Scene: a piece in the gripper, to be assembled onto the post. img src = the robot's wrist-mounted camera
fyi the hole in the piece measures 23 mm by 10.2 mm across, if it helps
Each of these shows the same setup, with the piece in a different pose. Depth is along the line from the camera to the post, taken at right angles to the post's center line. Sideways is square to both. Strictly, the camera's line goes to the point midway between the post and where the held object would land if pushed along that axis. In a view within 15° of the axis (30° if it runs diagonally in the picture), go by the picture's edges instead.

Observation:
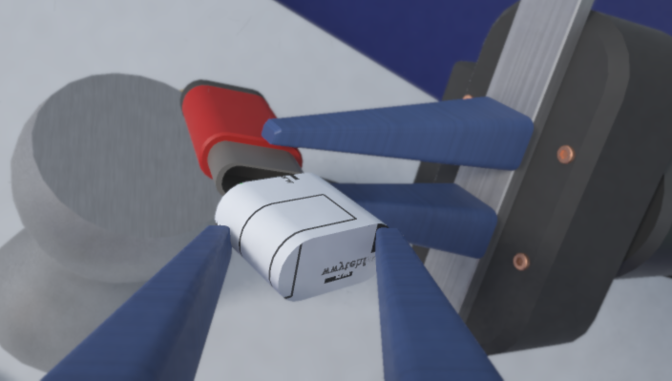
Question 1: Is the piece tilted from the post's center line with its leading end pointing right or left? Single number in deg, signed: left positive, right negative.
17
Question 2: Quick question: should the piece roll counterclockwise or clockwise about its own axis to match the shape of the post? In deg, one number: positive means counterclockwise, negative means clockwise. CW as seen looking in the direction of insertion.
-7
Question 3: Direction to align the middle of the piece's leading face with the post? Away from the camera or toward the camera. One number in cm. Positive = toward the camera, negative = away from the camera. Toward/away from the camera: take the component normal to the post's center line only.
-0.35
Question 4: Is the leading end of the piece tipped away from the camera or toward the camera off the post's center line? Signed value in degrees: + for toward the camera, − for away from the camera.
13
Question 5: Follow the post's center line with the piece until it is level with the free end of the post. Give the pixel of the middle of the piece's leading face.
[256, 173]
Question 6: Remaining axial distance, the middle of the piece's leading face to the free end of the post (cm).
1.56 cm

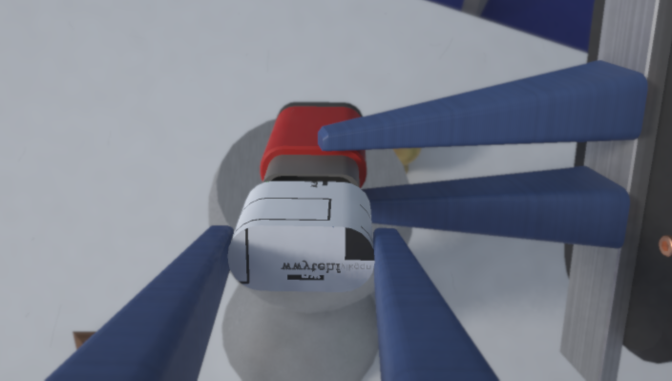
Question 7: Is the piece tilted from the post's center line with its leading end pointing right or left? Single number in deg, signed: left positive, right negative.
0
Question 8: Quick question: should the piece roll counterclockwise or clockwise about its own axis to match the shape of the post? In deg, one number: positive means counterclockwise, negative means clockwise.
0
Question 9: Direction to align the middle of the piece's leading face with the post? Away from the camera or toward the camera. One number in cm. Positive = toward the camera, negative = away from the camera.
0.00
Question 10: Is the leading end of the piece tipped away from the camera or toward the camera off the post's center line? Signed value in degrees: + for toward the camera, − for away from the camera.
0
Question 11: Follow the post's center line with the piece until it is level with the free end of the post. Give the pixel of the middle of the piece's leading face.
[310, 192]
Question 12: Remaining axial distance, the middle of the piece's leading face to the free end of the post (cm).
0.99 cm

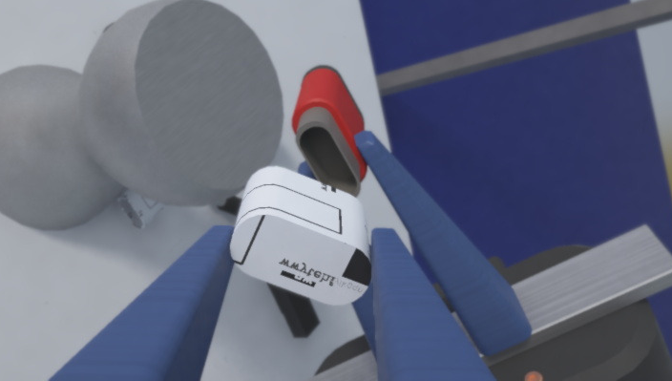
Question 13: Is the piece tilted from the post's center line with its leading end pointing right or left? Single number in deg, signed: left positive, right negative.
2
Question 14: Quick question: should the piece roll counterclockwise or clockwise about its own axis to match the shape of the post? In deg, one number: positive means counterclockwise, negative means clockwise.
-37
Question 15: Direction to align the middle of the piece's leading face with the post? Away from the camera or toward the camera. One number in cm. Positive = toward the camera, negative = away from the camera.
0.31
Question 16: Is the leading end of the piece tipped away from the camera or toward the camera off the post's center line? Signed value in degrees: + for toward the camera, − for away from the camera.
3
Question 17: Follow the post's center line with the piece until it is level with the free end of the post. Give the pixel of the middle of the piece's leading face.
[310, 174]
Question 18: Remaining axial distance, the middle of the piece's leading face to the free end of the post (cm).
1.95 cm

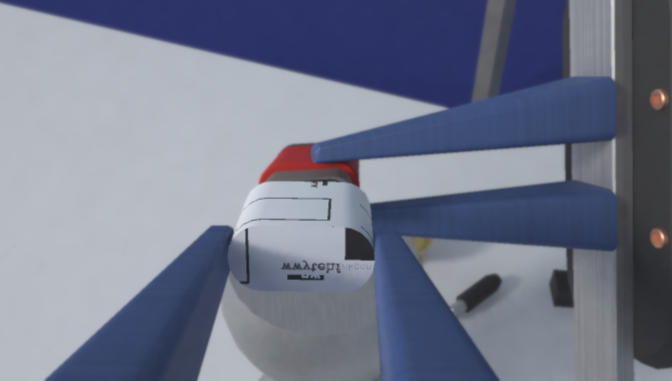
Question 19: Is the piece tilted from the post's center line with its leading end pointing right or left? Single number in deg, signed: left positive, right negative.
1
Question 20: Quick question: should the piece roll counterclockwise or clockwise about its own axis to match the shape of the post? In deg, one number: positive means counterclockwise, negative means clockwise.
4
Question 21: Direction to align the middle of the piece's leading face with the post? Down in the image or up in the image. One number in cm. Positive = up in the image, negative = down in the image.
-0.06
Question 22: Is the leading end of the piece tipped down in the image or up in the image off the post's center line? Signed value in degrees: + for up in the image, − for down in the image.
11
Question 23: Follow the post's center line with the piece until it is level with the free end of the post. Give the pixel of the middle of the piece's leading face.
[313, 194]
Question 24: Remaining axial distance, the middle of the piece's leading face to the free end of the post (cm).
Hard to tell from nearly end-on: roughly 0.50 to 2.20 cm. A side view would help.

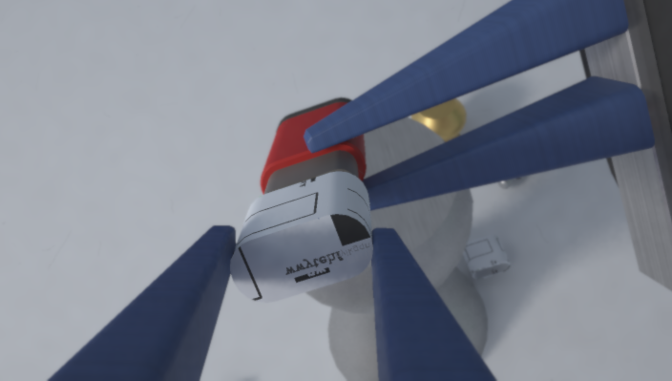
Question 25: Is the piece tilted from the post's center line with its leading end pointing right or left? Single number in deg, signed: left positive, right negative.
0
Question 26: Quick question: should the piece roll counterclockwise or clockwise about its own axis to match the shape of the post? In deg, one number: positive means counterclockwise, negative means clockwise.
0
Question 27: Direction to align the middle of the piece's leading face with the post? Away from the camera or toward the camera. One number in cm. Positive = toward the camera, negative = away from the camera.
0.00
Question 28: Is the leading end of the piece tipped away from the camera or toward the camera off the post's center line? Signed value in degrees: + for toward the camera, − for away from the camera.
0
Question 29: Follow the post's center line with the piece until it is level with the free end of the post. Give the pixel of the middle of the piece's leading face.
[309, 197]
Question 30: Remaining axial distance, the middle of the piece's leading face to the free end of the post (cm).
0.69 cm

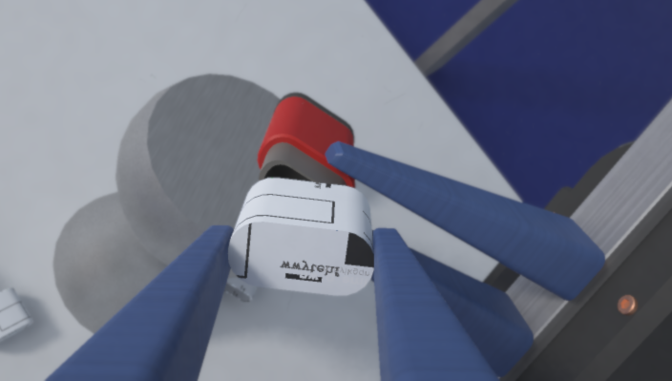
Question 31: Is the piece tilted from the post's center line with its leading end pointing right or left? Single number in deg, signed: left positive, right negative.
0
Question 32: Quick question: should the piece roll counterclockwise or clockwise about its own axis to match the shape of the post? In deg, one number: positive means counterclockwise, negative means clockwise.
-27
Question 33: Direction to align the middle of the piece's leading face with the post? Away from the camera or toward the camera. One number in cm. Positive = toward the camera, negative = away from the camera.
-0.16
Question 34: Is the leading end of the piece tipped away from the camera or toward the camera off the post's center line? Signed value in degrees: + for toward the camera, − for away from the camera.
0
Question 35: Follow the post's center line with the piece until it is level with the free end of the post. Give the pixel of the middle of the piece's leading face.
[310, 189]
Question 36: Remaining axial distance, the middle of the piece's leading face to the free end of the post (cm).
1.18 cm

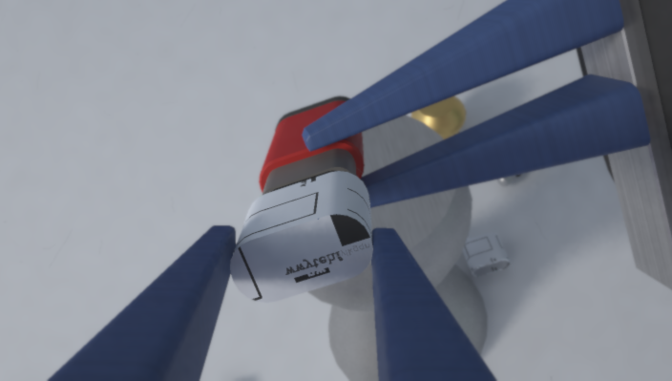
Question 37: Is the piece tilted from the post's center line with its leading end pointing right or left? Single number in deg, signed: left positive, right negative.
0
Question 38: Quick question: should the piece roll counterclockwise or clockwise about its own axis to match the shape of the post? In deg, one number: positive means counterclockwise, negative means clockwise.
0
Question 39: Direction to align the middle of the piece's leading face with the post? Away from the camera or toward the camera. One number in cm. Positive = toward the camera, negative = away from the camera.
-0.02
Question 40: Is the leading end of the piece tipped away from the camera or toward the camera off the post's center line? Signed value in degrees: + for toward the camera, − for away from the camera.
0
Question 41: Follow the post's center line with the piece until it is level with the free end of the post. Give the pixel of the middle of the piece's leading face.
[310, 194]
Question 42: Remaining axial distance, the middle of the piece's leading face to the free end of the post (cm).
0.84 cm

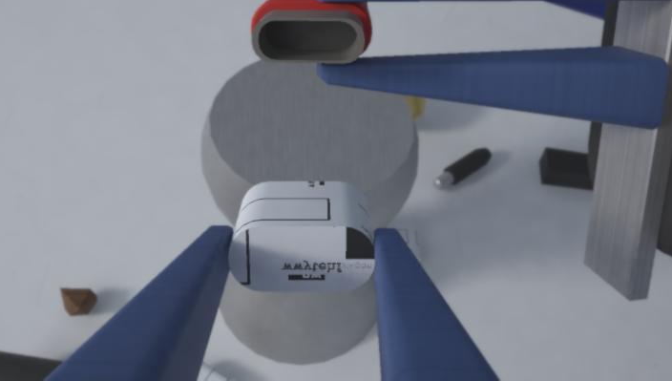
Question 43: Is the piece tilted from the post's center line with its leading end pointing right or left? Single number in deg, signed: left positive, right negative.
2
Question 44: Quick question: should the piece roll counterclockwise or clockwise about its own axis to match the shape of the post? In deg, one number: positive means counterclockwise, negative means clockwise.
0
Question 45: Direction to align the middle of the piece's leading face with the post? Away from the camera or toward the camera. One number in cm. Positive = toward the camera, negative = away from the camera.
3.37
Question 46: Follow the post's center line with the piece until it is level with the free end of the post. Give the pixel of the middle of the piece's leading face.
[304, 208]
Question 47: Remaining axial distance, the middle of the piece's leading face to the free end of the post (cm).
Hard to tell from nearly end-on: roughly 0.00 to 0.50 cm. A side view would help.
